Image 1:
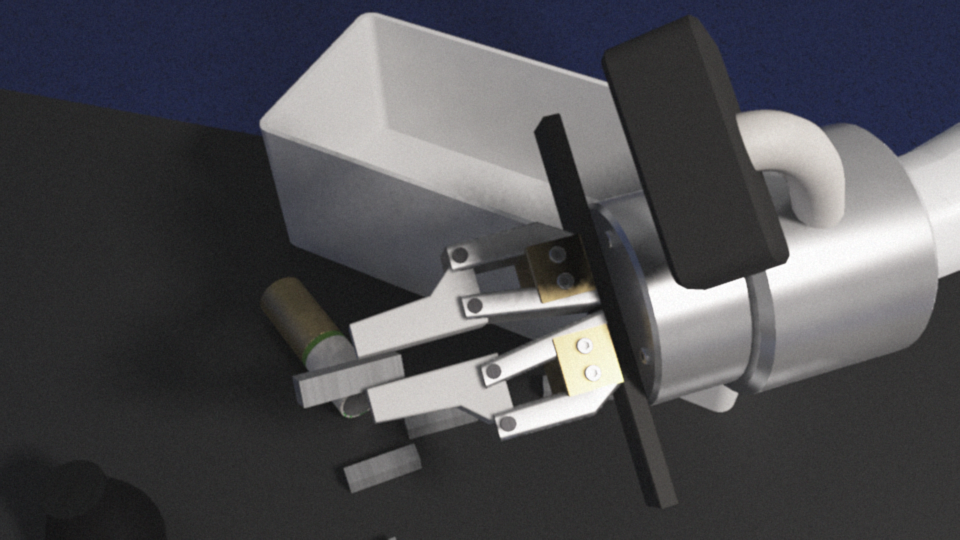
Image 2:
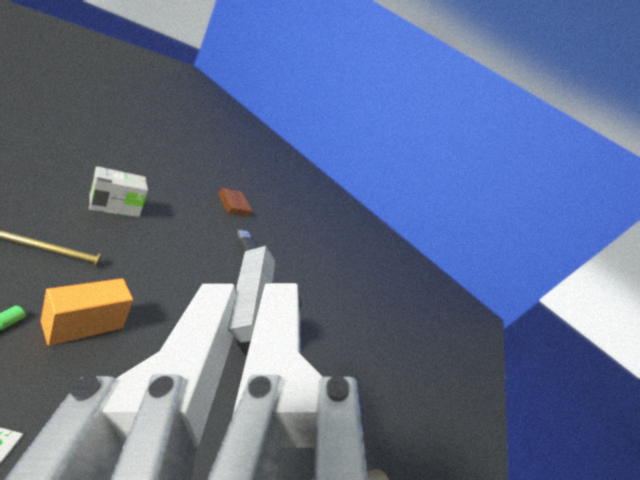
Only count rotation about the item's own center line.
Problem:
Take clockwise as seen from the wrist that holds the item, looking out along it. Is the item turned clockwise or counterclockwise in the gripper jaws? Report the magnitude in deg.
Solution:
19° counterclockwise
